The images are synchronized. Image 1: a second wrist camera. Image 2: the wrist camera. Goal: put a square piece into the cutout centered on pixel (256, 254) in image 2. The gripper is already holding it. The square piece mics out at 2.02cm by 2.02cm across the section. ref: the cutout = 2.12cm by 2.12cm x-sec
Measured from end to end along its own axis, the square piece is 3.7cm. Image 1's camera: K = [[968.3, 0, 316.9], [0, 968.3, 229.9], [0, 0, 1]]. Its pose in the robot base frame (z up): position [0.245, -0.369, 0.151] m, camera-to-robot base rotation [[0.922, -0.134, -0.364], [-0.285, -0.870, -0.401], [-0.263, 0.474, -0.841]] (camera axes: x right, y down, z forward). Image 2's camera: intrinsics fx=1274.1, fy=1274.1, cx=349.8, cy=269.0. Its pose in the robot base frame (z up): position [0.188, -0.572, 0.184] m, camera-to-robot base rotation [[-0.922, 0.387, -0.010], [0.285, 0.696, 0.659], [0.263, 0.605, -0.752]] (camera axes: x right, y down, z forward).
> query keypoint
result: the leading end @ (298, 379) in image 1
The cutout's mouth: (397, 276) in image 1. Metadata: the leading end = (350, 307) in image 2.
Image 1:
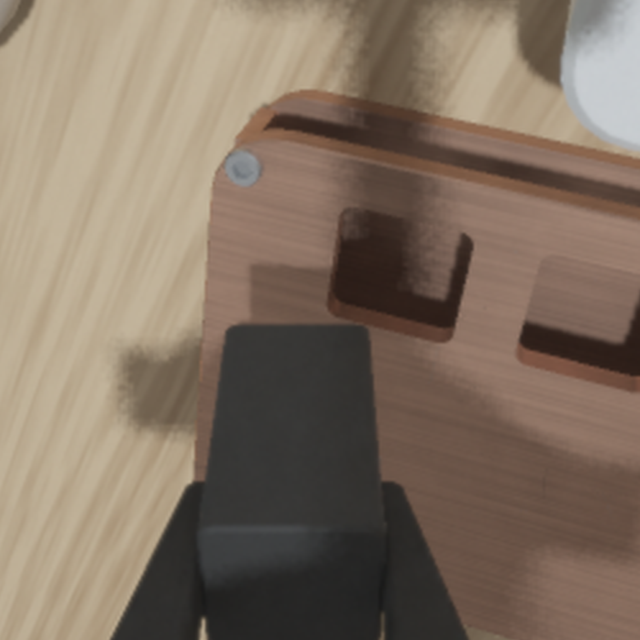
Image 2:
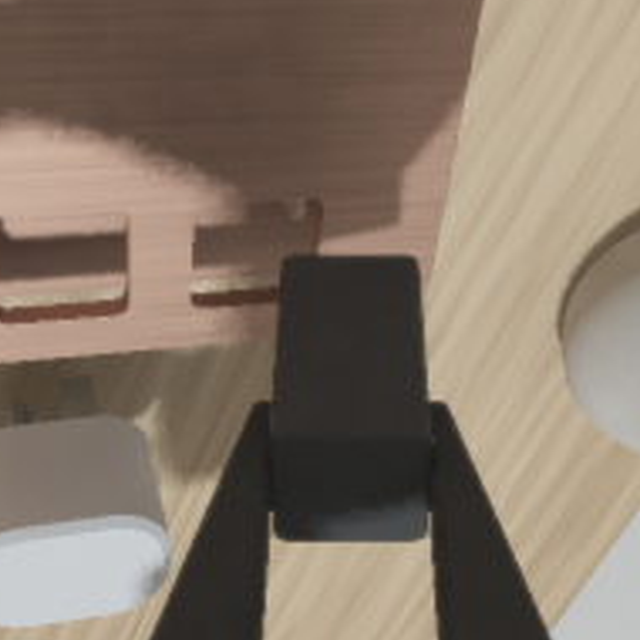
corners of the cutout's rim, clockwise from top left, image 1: (341, 203), (476, 235), (450, 346), (325, 314)
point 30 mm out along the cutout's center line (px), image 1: (353, 393)
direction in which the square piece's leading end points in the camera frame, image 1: [0.00, -0.51, 0.86]
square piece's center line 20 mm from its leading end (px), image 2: (350, 399)
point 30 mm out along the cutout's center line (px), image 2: (298, 376)
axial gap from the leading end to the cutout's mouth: 22.7 mm
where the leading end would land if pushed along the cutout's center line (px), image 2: (313, 219)
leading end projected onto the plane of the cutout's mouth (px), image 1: (336, 295)
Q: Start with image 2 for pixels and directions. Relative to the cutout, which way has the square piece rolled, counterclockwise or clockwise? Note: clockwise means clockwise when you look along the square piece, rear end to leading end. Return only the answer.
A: counterclockwise
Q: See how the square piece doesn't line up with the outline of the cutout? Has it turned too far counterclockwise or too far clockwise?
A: counterclockwise
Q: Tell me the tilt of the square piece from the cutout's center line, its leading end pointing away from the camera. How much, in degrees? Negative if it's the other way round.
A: 5
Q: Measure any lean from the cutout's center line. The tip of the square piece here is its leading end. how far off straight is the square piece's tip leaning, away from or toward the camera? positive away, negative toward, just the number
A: +5°
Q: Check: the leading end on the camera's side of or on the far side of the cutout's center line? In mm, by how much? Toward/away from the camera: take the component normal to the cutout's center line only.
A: camera's side, 2.5 mm
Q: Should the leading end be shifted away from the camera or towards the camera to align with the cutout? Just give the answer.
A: away
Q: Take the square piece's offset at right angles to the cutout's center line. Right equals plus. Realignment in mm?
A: -10.8 mm
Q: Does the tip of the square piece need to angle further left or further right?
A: Further left
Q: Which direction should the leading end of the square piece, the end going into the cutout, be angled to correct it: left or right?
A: left
